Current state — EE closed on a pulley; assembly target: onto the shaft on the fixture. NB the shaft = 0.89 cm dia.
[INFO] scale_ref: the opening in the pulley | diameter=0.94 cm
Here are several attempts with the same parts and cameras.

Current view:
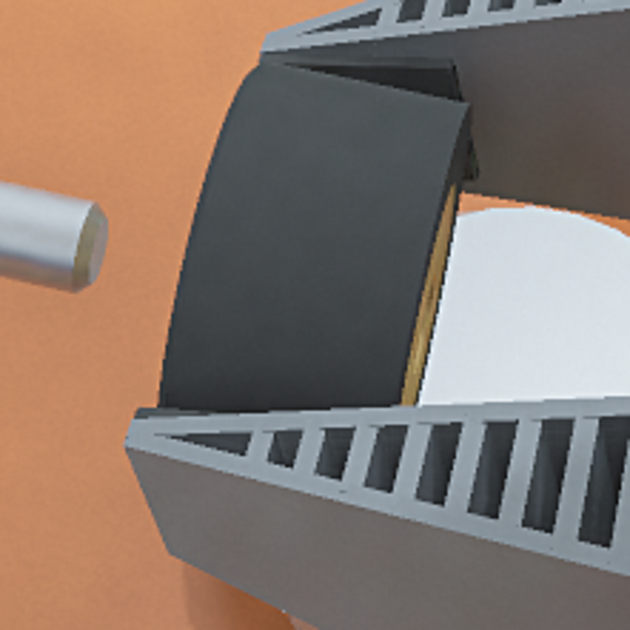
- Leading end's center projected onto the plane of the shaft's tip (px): (99, 250)

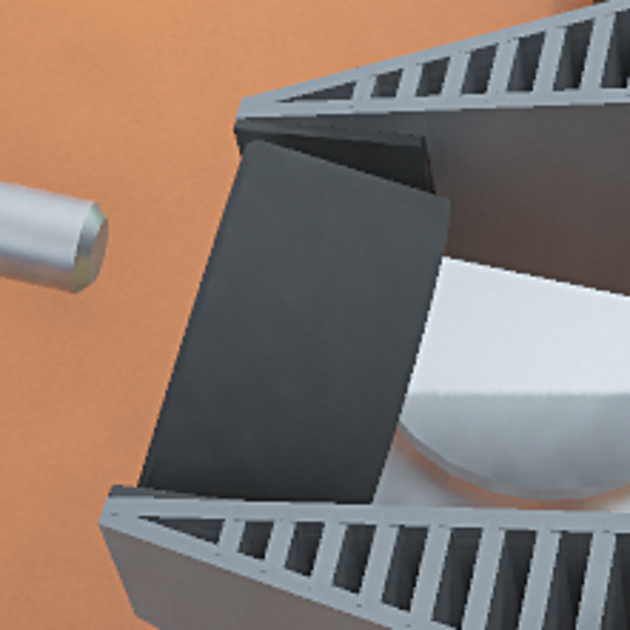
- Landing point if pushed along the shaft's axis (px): (97, 322)
